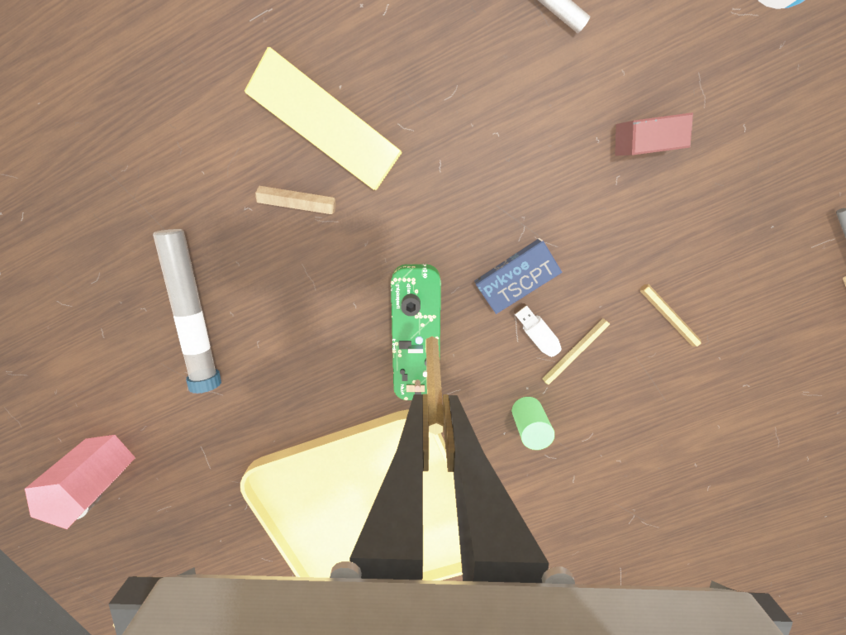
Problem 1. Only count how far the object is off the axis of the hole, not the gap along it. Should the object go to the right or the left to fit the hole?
It should go to the left.
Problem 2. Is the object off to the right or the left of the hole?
It's off to the right.
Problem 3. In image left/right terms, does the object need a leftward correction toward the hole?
Yes
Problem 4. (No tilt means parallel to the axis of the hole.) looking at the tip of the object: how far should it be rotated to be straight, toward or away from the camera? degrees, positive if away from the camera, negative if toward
+10°
